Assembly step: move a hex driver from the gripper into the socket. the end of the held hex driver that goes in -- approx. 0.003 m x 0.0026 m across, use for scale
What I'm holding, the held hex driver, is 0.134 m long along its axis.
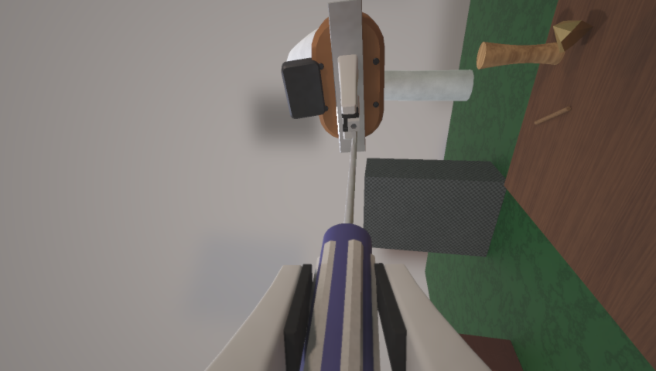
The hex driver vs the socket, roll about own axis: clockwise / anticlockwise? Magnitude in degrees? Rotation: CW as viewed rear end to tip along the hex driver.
Unclear from this view: somewhere between 33° clockwise and 14° anticlockwise. A closer look or another angle would help.
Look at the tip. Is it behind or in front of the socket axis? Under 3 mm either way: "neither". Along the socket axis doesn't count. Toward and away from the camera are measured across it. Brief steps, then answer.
Tip at (354, 139), socket at (353, 126)
Gap along the axis ≈ 13.3 mm
Pushed straight in, it lands at (354, 128)
Its miss has a component of 2.6 px away from the viewer
Scale that way ≈ 1.63 px/mm
Offset = 2.6 / 1.63 = 1.6 mm
=> neither
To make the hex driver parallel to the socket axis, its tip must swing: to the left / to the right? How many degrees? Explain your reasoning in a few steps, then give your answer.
Tip at (354, 139)
50 mm back along its center line: (350, 190)
If it were straight, that would be at (356, 196)
The difference has a component of 5.5 px to the left
At about 2.6 px/mm, that's 5.5 / 2.6 = 2.1 mm
Its rear end leans asin(2.1 / 50) = 2° that way, so its tip points to the right
=> 2° left
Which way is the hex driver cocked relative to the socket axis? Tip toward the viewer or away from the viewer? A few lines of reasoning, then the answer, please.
If it were straight, the hex driver would be seen about 26° from end-on
It's seen about 23° from end-on
Its rear end leans 26 - 23 = 3° toward the viewer, so its tip points away from the viewer
=> Away
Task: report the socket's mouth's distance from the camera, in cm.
16.2 cm
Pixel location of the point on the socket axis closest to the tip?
(354, 136)
